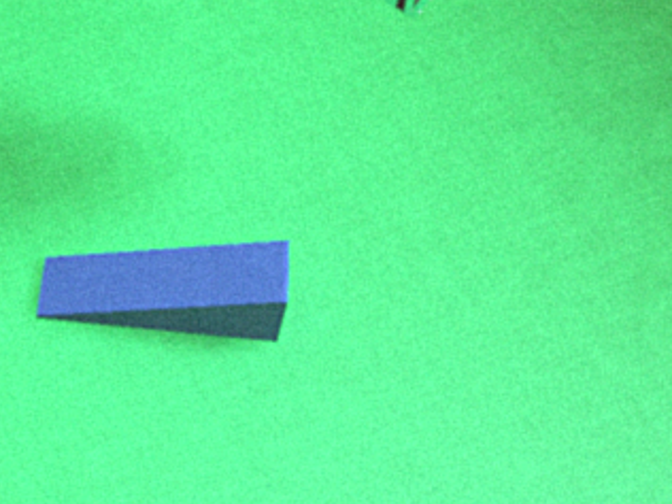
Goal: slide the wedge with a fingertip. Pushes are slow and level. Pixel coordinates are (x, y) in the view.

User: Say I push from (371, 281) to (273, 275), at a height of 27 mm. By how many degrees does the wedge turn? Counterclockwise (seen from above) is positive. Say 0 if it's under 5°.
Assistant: 0
